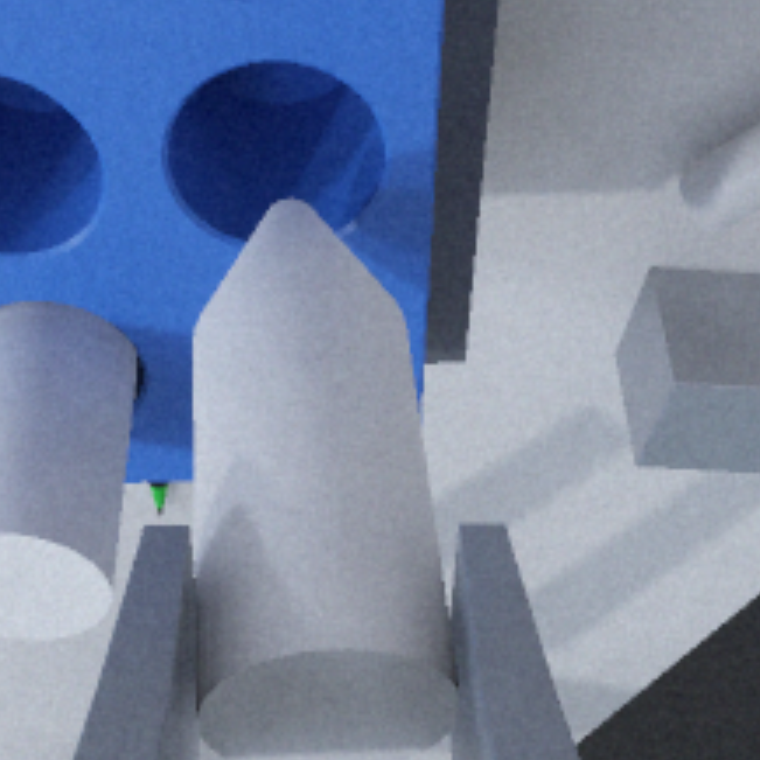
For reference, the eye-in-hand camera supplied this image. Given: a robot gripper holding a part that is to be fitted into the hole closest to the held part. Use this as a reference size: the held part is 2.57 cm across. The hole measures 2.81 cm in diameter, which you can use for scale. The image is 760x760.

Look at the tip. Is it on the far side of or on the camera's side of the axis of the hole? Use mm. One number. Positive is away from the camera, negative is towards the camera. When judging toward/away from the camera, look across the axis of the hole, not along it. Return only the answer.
4.8

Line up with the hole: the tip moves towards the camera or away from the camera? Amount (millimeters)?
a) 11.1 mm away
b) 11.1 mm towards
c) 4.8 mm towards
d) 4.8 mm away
c
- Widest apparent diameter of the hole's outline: 218 px
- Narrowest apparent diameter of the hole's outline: 183 px
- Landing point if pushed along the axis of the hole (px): (290, 194)

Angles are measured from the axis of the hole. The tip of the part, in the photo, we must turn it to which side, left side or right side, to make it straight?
right

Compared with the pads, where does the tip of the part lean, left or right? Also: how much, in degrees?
Left, 3.7°
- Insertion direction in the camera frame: [0.01, -0.83, 0.56]
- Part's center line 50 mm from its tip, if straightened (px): (284, 526)
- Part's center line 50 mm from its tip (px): (314, 525)
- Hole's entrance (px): (276, 164)
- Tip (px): (290, 218)
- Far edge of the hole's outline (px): (275, 249)
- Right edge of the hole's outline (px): (385, 167)
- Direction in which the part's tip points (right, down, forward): [-0.05, -0.83, 0.56]
